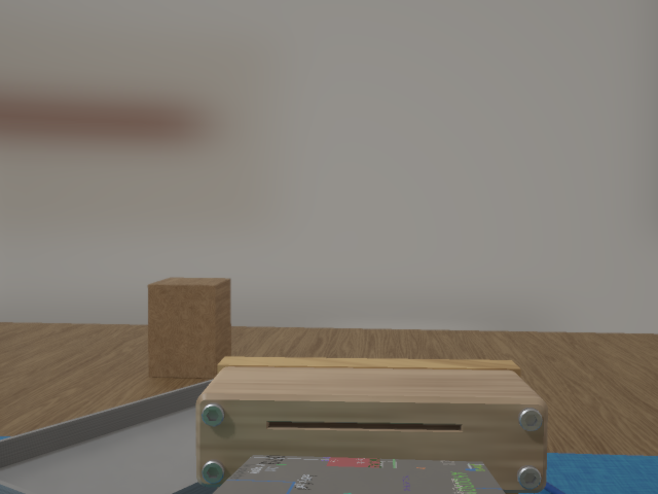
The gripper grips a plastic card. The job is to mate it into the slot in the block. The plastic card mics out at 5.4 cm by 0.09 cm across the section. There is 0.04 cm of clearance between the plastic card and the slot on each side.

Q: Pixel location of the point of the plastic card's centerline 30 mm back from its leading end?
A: (361, 489)

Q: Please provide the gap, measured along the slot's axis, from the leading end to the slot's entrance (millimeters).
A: 33 mm

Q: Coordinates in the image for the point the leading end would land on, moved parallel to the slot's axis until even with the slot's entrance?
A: (364, 418)

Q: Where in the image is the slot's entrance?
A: (364, 426)

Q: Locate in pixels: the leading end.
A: (366, 460)

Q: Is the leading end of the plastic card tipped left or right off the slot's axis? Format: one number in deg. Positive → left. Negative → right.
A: -2

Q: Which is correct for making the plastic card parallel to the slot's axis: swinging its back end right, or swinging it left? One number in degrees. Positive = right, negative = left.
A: 2

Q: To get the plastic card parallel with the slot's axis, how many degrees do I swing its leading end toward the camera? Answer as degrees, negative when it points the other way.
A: 10

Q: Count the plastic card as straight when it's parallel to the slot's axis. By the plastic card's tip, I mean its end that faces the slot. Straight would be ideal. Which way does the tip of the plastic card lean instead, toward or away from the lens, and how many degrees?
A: Away from the lens, 10°

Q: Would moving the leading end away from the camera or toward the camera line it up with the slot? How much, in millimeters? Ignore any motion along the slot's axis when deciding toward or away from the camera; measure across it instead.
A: Away, 2 mm

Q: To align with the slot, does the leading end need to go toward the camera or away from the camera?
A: Away
